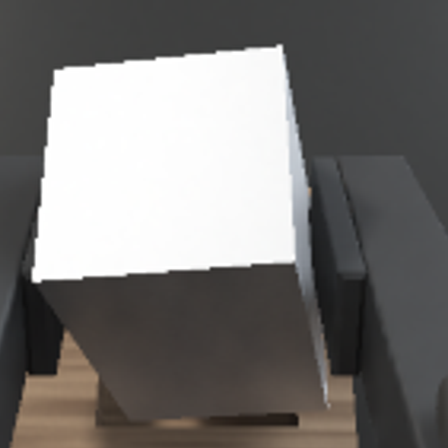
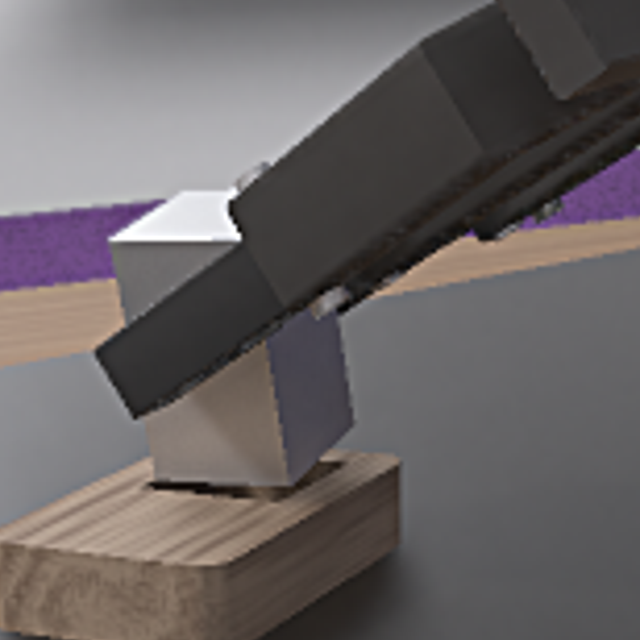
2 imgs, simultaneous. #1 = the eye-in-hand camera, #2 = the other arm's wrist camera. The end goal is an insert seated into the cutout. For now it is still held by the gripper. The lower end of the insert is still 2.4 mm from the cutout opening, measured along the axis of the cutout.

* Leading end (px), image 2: (256, 452)
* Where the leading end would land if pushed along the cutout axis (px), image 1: (225, 328)
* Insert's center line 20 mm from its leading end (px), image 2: (231, 311)
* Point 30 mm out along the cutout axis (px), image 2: (236, 249)
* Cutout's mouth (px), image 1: (197, 328)

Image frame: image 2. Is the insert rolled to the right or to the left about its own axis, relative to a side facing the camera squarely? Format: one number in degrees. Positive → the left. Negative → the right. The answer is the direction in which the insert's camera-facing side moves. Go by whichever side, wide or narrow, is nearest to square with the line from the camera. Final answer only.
31
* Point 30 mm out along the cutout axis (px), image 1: (197, 201)

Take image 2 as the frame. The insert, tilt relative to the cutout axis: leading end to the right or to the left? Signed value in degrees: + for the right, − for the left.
7
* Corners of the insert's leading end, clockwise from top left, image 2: (155, 480), (224, 420), (354, 425), (290, 487)

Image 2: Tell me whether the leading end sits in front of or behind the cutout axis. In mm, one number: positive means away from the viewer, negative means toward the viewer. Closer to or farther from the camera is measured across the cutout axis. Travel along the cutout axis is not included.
2.7

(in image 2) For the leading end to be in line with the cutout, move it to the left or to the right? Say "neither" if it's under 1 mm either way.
Left

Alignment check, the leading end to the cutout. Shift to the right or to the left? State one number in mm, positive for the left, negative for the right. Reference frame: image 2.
1.5
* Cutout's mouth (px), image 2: (245, 475)
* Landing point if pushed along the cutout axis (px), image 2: (256, 469)

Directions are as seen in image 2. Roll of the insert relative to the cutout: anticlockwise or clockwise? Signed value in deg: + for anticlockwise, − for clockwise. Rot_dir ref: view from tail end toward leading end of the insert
0
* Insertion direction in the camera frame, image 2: [0.04, 0.96, 0.28]

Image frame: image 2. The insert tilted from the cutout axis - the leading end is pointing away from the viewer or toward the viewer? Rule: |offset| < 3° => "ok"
Away

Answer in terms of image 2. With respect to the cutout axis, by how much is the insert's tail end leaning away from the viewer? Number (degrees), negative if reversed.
-8
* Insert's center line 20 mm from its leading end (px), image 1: (193, 232)
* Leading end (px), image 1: (226, 321)
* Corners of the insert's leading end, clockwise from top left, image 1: (137, 242), (315, 228), (328, 410), (130, 421)

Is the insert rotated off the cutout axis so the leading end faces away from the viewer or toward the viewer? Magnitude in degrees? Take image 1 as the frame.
Toward, 2°
